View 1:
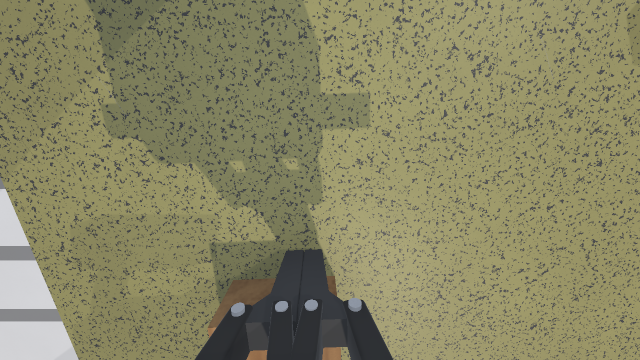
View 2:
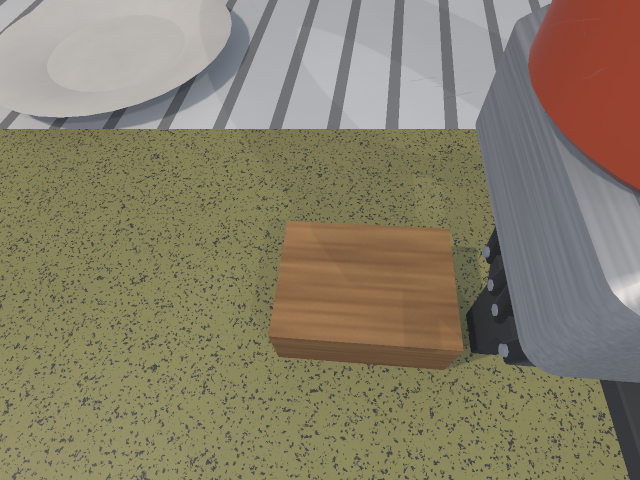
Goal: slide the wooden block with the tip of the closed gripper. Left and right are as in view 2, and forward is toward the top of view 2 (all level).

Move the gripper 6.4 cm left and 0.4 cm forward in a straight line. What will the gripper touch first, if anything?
The wooden block
